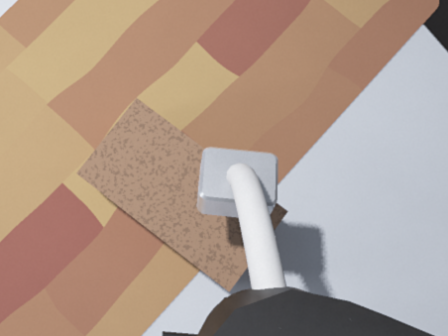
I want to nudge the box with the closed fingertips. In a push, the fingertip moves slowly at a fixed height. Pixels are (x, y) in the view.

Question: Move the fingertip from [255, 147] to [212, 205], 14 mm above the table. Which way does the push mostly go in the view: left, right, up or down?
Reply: down

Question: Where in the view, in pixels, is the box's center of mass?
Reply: [181, 195]

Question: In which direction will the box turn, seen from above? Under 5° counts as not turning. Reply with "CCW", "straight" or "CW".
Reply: CW
